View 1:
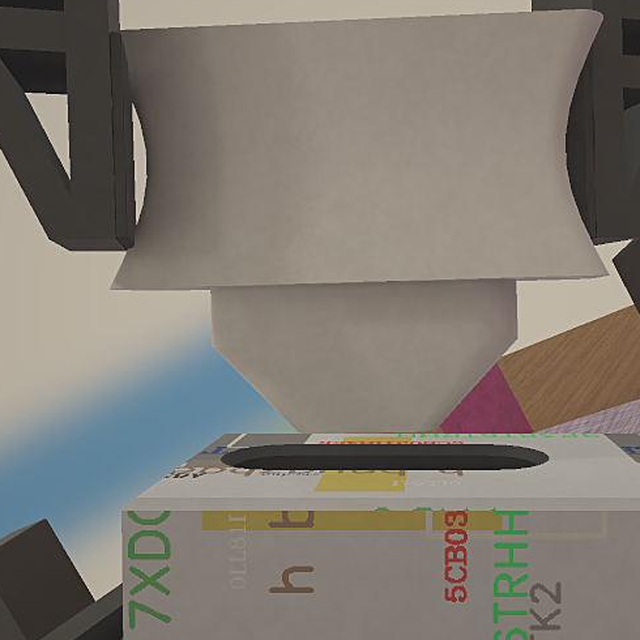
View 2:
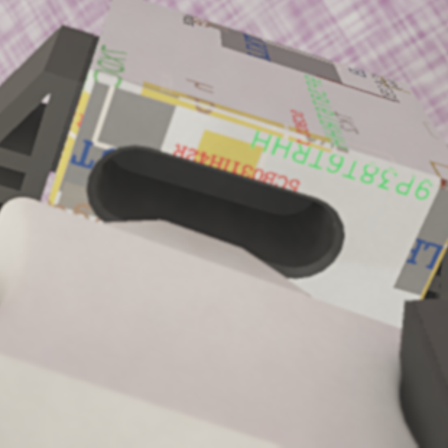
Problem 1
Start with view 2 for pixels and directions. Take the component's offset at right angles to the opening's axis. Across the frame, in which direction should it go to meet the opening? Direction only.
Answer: right
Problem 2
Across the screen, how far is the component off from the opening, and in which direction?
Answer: 2.6 mm to the left
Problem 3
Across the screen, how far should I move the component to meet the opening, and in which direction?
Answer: 2.6 mm to the right
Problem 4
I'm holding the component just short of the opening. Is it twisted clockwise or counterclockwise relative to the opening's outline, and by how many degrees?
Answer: Clockwise, 3 degrees.
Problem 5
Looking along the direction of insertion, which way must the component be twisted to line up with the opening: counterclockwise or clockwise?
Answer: counterclockwise
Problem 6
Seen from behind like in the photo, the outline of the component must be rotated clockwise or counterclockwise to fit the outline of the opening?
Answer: counterclockwise
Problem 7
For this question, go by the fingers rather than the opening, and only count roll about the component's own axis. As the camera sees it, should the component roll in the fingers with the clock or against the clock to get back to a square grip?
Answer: against the clock
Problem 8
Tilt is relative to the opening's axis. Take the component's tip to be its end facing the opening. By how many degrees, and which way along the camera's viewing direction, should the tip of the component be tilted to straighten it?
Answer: 2° toward the camera
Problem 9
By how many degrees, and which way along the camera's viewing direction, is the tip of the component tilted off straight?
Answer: 2° away from the camera
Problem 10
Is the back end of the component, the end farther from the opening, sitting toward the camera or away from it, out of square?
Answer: Toward the camera
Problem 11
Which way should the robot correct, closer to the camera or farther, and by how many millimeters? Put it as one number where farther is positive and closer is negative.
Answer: -2.5 mm
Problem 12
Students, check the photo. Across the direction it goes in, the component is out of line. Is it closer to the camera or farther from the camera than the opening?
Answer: Farther
